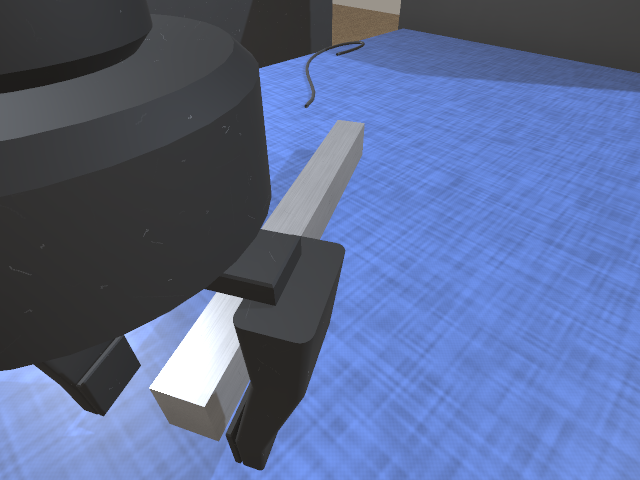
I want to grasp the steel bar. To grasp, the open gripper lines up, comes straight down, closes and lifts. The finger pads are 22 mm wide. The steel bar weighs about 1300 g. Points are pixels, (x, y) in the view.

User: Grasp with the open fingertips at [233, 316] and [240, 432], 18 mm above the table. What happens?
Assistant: A finger hits the steel bar on the way in.
